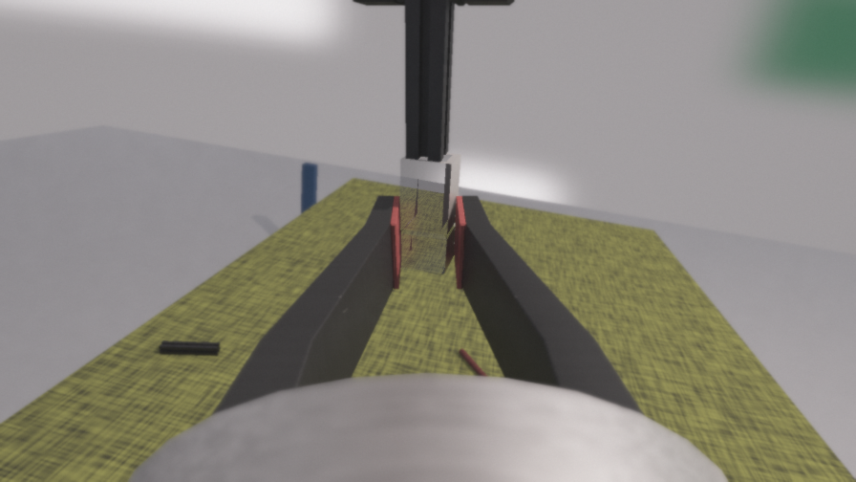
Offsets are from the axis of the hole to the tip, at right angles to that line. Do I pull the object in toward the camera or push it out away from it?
Push it out away from the camera, 4 mm.
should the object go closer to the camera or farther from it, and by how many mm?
farther from the camera, 4 mm
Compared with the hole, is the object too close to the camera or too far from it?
Too close
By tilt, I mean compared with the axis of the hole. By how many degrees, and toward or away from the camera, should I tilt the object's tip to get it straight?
8 degrees, toward the camera.
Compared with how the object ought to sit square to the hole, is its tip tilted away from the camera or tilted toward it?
Away from the camera
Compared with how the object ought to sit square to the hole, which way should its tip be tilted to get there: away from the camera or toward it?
Toward it
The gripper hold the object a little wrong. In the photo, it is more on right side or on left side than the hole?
Left side
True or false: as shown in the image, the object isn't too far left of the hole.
False
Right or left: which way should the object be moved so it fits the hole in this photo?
right
